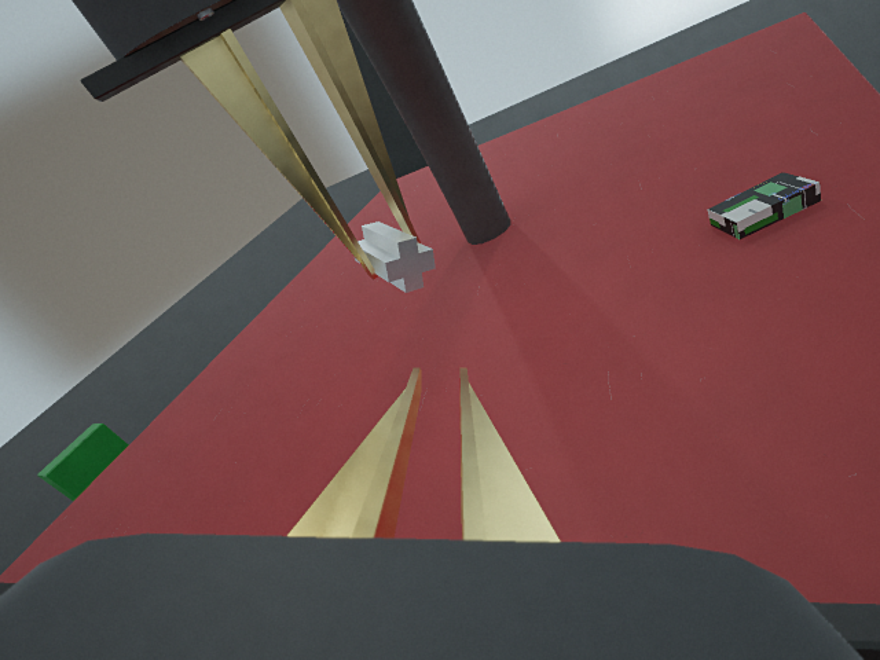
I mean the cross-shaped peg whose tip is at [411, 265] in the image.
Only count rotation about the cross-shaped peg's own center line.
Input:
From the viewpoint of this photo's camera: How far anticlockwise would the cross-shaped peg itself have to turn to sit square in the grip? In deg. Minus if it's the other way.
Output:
19.7

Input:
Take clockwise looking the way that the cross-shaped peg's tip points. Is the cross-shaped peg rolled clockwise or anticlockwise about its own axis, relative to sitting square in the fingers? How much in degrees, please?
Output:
anticlockwise, 19.7°

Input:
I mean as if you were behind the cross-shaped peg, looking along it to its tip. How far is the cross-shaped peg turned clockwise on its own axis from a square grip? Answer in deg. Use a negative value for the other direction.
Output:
-19.7

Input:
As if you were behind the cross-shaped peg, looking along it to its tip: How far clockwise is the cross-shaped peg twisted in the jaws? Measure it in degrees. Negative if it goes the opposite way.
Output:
-19.7
